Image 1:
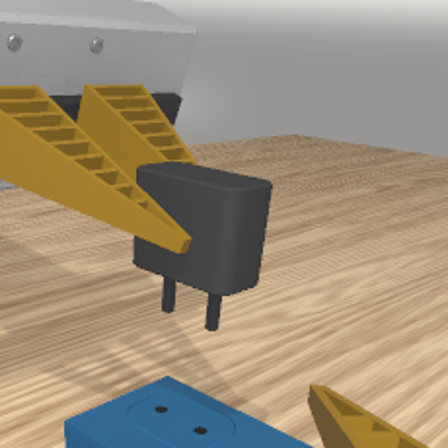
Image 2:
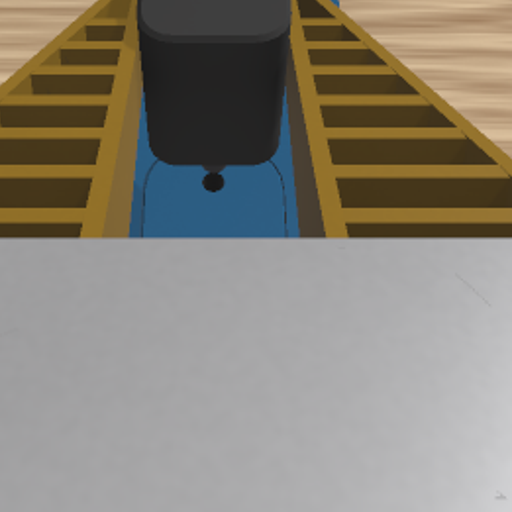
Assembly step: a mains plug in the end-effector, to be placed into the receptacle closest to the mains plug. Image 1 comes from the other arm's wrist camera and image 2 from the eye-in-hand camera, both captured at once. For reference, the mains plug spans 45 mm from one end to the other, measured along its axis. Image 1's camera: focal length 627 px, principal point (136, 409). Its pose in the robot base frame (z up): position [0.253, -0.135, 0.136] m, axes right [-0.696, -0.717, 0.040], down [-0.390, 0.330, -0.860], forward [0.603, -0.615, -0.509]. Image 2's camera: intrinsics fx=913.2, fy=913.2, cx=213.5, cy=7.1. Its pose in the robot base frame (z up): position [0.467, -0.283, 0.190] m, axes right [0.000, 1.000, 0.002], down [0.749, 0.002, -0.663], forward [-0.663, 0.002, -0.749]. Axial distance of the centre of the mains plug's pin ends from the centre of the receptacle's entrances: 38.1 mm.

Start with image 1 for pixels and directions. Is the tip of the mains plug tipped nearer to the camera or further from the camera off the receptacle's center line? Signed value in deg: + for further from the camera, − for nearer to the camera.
0.0

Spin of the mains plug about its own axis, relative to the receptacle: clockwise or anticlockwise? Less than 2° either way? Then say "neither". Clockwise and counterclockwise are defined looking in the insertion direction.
neither

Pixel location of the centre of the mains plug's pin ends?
(188, 320)

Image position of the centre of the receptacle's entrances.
(180, 419)

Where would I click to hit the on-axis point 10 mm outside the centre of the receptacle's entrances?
(182, 395)

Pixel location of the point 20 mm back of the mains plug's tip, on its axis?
(194, 259)

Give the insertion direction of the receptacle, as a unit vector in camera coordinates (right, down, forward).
[-0.04, 0.86, 0.51]

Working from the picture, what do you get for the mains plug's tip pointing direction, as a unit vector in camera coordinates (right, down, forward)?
[-0.04, 0.86, 0.51]

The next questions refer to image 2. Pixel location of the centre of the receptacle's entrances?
(213, 222)

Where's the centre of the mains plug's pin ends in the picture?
(214, 116)

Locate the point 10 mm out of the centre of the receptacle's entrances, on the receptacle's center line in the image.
(213, 197)

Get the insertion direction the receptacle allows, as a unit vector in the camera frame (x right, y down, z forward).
[0.00, 0.66, 0.75]

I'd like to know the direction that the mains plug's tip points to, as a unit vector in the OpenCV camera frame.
[0.00, 0.66, 0.75]

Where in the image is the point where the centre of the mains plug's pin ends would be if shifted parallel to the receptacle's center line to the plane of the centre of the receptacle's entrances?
(213, 222)

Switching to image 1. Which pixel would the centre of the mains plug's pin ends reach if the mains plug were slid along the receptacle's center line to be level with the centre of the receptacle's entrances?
(180, 419)
